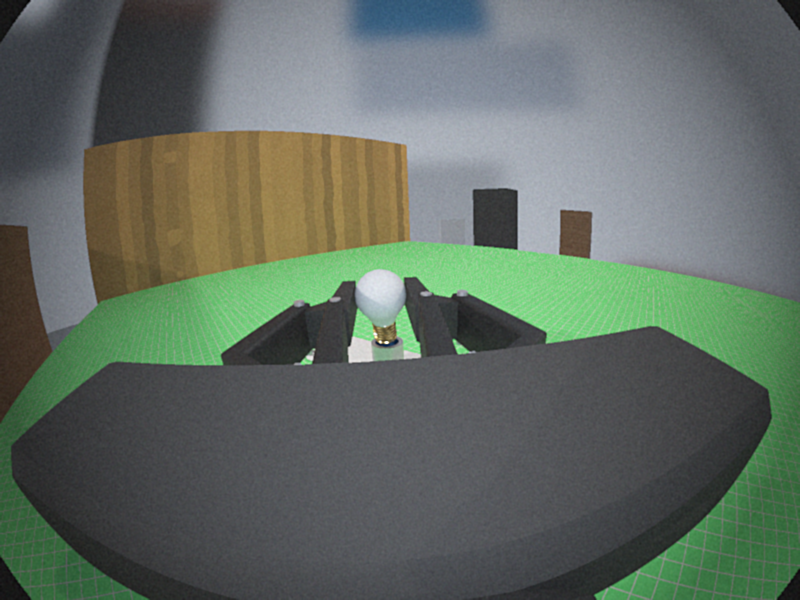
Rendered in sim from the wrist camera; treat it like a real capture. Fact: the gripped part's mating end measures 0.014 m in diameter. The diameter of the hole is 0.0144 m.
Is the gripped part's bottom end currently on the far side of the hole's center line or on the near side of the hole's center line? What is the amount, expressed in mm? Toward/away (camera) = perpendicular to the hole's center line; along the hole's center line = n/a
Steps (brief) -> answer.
Leading end at (385, 335), hole at (387, 341)
Gap along the axis ≈ 2.5 mm
Pushed straight in, it lands at (385, 339)
Its miss has a component of 2.1 px to the far side
Scale that way ≈ 0.68 px/mm
Offset = 2.1 / 0.68 = 3.1 mm
=> Far side, 3.1 mm
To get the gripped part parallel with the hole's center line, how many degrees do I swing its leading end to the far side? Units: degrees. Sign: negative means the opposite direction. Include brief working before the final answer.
If it were straight, the gripped part would be seen about 67° from end-on
It's seen about 45° from end-on
Its top leans 67 - 45 = 22° to the near side, so its leading end points to the far side
=> -22
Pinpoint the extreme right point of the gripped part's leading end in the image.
(396, 334)
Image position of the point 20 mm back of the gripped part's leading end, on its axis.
(382, 310)
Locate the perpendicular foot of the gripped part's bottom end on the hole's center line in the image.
(386, 337)
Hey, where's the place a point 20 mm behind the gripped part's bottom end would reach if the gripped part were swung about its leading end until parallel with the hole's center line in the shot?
(383, 303)
